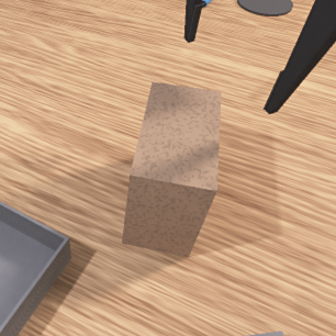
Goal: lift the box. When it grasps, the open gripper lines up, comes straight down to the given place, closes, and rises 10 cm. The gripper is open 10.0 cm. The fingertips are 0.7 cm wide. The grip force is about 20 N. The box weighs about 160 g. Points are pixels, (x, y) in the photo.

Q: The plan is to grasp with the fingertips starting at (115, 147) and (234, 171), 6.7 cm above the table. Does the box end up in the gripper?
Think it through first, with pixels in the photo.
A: Way in: clear.
The fingers overlap it by 2.9 cm from their tips.
Width at the pads: 6.0 cm
Once gripped, the pads press on it head-on.
Weight: about 160 g
Center of mass: (170, 169), 0.6 cm horizontally from the middle of where it's gripped
The pads can hold that.
Answer: Yes.
